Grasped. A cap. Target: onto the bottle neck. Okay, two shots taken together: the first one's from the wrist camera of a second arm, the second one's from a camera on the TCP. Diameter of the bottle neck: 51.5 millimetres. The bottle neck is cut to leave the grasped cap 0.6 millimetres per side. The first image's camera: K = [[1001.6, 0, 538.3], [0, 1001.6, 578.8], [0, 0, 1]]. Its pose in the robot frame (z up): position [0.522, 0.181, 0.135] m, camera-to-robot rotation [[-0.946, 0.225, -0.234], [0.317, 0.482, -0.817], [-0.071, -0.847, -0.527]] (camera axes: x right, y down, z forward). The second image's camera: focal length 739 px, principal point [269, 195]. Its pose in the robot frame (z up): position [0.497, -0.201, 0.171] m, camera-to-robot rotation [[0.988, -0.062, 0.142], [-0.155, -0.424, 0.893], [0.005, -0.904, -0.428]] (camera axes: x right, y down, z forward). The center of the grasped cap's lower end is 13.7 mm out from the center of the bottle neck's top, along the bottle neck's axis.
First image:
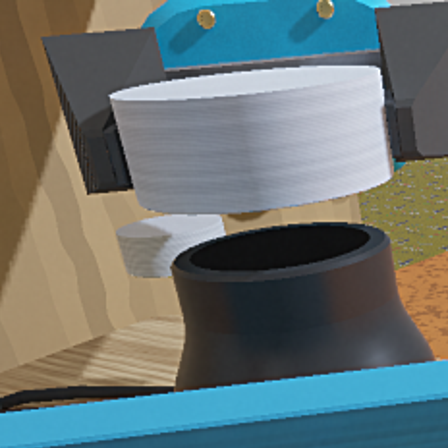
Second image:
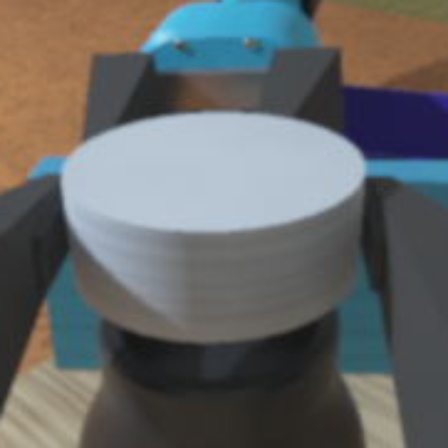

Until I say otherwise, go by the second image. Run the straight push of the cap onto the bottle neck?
Yes. It's lined up and straight, so guide it straight on.
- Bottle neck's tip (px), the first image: [281, 246]
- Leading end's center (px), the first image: [268, 186]
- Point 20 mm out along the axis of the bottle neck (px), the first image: [262, 156]
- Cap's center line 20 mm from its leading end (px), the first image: [249, 89]
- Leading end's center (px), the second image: [218, 258]
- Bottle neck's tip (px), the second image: [219, 314]
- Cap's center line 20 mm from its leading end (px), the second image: [215, 169]
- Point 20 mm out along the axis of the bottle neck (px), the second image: [217, 232]
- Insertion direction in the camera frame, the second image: [0.00, 0.90, 0.43]
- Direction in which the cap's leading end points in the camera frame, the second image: [0.00, 0.90, 0.43]
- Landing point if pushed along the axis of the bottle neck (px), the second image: [219, 314]
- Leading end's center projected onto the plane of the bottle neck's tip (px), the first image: [281, 247]
